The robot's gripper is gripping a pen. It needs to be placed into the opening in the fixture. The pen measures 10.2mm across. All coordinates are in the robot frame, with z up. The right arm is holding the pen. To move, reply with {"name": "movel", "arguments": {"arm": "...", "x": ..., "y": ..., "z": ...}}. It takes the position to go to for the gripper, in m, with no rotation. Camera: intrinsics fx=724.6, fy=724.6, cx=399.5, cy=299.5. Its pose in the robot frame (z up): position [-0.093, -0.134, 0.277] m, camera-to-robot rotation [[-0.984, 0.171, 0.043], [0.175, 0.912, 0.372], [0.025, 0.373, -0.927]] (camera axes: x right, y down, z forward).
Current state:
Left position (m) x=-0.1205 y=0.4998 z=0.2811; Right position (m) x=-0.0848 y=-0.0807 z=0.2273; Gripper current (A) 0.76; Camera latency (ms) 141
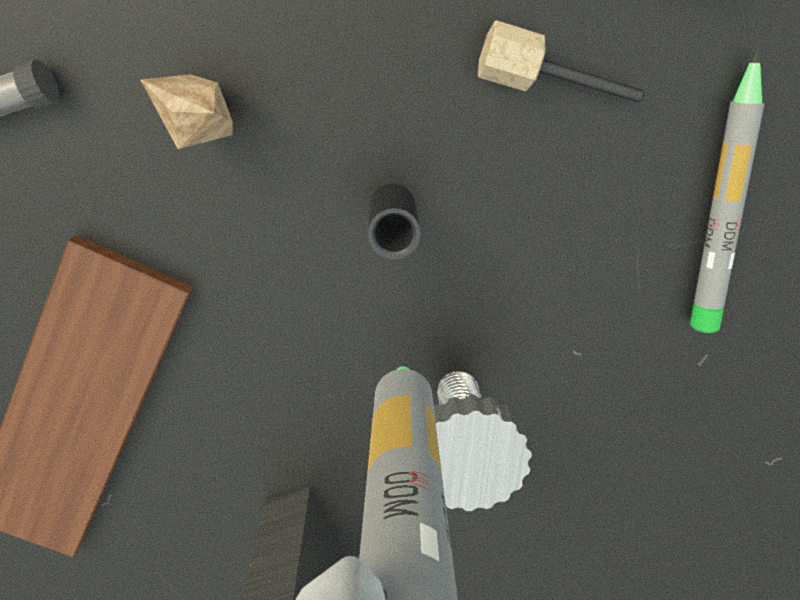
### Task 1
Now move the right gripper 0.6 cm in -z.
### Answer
{"name": "movel", "arguments": {"arm": "right", "x": -0.0848, "y": -0.0807, "z": 0.2213}}
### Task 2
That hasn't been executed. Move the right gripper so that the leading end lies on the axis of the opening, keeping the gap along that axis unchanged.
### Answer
{"name": "movel", "arguments": {"arm": "right", "x": -0.0848, "y": -0.0826, "z": 0.2273}}
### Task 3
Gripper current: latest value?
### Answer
0.76 A
